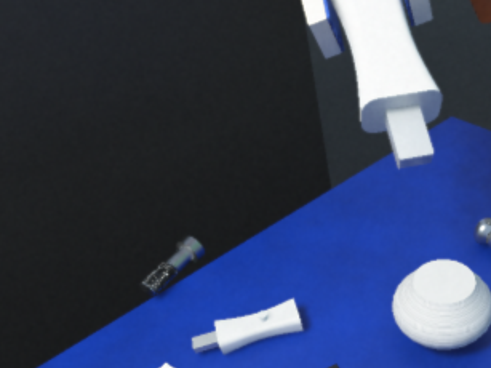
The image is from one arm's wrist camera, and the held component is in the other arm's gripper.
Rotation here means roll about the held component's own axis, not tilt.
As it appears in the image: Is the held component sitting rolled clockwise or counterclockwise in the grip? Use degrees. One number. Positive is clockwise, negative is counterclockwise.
17
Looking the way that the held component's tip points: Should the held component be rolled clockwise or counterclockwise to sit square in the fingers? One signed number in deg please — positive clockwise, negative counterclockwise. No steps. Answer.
17
